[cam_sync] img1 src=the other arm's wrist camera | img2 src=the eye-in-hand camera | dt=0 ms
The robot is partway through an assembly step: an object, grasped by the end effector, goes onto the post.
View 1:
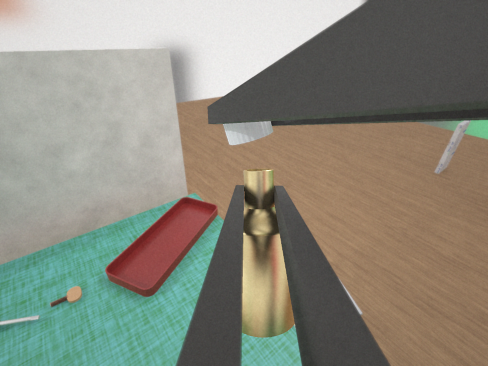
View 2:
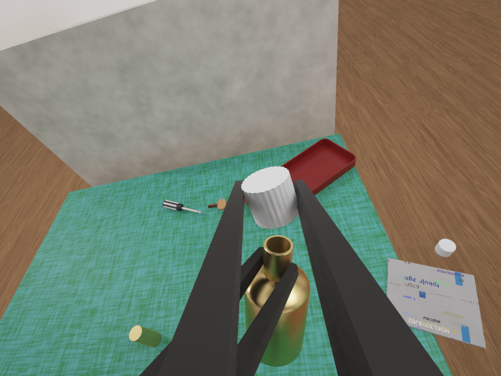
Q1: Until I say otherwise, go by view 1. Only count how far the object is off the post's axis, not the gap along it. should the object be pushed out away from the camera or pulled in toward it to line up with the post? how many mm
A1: pulled in toward the camera, 2.7 mm
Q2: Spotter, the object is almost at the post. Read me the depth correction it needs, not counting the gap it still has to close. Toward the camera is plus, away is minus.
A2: +2.7 mm
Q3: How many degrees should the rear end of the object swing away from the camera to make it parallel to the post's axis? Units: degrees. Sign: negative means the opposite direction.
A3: 11.8
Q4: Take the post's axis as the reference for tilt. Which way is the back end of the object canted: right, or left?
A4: It's canted left.
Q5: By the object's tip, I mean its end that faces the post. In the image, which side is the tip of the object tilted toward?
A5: Right
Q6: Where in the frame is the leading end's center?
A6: (251, 137)
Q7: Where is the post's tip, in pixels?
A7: (258, 169)
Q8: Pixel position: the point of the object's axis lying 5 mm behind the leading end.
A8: (248, 127)
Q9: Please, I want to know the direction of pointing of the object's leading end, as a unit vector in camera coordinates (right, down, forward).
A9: [0.28, 0.91, 0.31]
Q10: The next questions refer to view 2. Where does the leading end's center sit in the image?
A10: (277, 213)
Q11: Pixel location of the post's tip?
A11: (278, 244)
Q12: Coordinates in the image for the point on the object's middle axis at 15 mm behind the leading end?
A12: (267, 186)
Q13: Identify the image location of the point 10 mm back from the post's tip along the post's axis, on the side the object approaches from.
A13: (279, 227)
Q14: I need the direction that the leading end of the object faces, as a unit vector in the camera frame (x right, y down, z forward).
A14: [0.33, 0.83, 0.45]
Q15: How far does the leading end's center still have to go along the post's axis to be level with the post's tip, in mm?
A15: 15.3 mm
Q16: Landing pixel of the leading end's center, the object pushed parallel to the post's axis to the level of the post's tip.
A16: (276, 238)
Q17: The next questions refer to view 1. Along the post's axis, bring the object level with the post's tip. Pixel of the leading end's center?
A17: (251, 169)
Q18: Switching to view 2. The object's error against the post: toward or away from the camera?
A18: Away
